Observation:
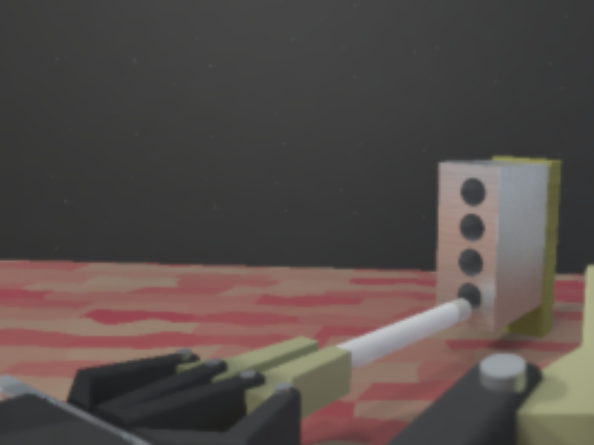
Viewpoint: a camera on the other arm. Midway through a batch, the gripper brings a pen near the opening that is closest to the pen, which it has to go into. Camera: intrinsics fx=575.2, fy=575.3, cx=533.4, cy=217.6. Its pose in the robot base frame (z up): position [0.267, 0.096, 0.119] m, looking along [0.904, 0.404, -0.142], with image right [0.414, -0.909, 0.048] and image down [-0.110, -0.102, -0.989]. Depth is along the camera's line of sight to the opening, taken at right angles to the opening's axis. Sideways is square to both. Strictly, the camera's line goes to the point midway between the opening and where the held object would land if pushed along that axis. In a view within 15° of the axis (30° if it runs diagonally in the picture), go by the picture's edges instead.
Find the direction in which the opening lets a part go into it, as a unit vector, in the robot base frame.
[1.00, 0.00, 0.00]

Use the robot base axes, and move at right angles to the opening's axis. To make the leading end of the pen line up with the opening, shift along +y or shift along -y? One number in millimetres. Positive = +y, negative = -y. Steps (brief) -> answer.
Move toward the bottom of the picture ≈ -4.0 mm, along [0.00, -0.51, -0.86]
Move to the far side ≈ -2.9 mm, along [0.00, 0.86, -0.51]
y: -4.0 × -0.51 + -2.9 × 0.86 = -0.5 mm
Final answer: -0.5

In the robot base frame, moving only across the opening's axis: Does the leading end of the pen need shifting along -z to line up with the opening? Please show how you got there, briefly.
Move toward the bottom of the picture ≈ -4.0 mm, along [0.00, -0.51, -0.86]
Move to the far side ≈ -2.9 mm, along [0.00, 0.86, -0.51]
z: -4.0 × -0.86 + -2.9 × -0.51 = 4.9 mm
Final answer: no

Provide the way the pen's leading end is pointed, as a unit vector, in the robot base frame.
[1.00, -0.05, -0.01]
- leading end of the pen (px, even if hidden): (463, 308)
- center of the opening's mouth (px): (469, 296)
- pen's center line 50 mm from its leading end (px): (396, 336)
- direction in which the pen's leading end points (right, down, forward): [0.46, -0.10, 0.88]
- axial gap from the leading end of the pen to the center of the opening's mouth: 4.8 mm
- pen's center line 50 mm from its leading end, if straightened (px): (401, 338)
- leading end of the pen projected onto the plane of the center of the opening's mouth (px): (468, 306)
